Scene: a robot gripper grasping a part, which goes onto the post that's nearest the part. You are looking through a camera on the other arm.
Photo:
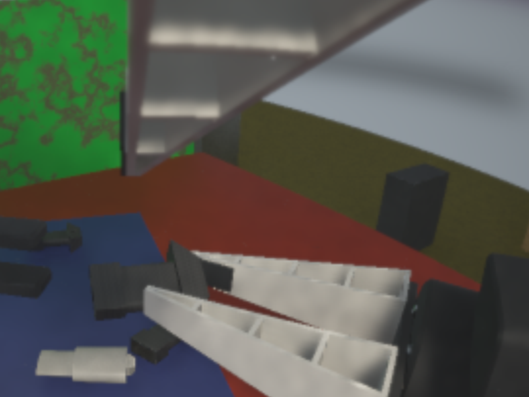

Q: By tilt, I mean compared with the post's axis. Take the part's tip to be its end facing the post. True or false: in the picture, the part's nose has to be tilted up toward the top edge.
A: True

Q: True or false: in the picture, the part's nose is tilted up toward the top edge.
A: False

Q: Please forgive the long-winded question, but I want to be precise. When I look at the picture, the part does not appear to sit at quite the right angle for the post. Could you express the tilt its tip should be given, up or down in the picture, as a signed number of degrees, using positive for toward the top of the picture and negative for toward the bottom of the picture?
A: +13°

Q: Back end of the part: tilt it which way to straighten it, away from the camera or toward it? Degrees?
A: Toward the camera, 18°

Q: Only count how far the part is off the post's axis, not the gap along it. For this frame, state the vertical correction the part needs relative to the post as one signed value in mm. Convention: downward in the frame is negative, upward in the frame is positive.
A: +2.3 mm
